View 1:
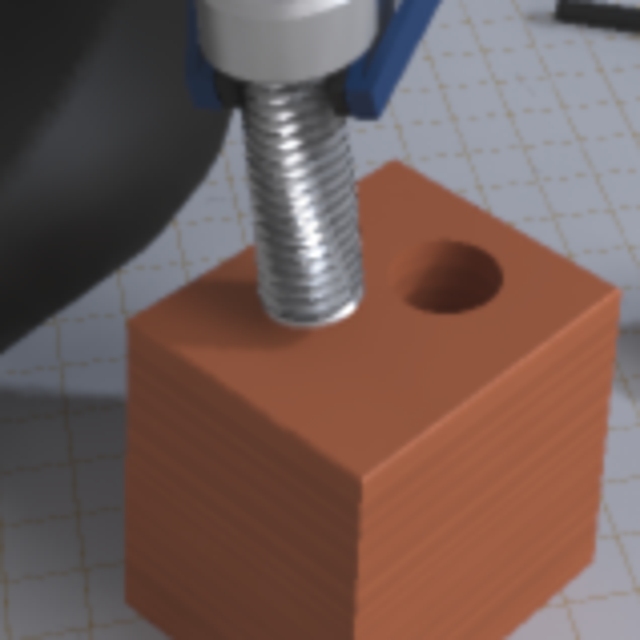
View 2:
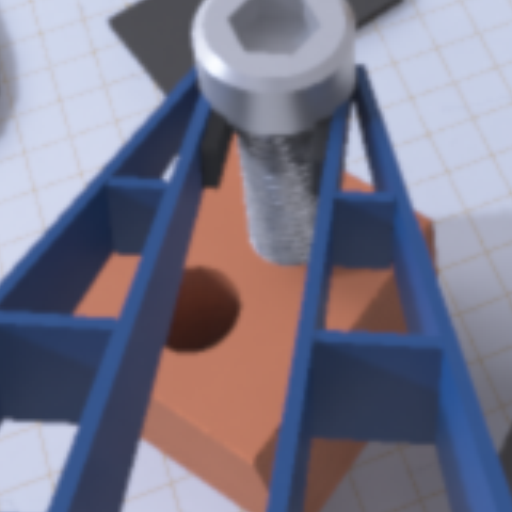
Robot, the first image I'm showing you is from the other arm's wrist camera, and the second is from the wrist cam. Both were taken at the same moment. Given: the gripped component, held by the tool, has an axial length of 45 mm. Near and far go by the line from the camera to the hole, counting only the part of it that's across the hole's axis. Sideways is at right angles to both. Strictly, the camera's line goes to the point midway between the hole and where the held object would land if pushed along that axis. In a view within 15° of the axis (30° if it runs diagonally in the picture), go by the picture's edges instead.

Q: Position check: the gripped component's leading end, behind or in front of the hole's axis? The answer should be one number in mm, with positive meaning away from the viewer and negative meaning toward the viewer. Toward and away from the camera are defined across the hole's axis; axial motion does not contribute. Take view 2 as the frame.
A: 4

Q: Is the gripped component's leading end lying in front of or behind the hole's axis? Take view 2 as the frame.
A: behind

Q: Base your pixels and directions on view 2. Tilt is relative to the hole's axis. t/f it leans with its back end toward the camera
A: false

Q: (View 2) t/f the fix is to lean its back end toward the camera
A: true

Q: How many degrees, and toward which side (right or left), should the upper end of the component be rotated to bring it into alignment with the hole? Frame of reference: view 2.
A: 6° to the left

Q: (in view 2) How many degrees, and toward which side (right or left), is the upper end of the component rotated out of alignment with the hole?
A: 6° to the right
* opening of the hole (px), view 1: (445, 276)
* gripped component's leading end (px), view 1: (312, 294)
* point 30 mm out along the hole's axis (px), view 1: (460, 59)
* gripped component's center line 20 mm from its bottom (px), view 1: (299, 153)
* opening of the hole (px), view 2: (193, 309)
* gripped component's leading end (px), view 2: (291, 233)
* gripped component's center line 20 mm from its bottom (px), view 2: (284, 152)
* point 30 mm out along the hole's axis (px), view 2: (143, 205)
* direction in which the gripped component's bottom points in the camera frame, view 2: [-0.04, 0.60, 0.80]
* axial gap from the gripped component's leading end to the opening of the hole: 3 mm
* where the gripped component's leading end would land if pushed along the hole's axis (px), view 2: (294, 243)
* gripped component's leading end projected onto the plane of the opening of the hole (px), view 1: (311, 318)

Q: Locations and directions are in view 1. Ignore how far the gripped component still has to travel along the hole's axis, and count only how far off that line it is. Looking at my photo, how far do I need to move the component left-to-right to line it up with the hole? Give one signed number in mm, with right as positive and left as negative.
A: +15 mm

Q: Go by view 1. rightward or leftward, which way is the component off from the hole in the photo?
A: leftward
